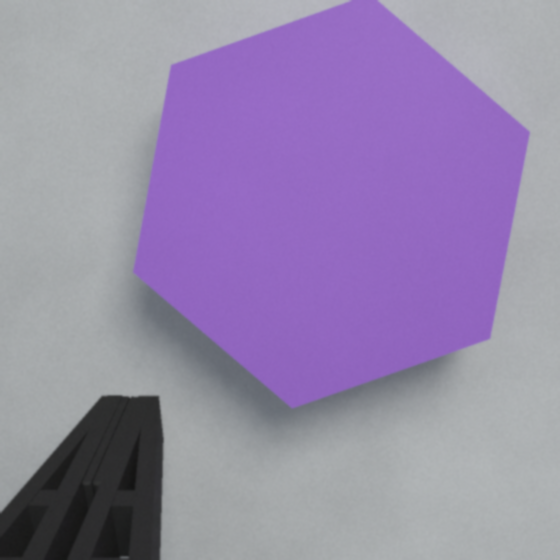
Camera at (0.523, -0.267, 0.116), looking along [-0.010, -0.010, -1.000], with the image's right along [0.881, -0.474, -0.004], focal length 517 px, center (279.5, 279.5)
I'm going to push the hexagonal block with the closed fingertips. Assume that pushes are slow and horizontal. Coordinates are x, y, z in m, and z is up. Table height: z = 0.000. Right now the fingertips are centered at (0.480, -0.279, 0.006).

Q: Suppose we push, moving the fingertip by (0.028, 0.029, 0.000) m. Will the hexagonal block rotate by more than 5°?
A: Yes.
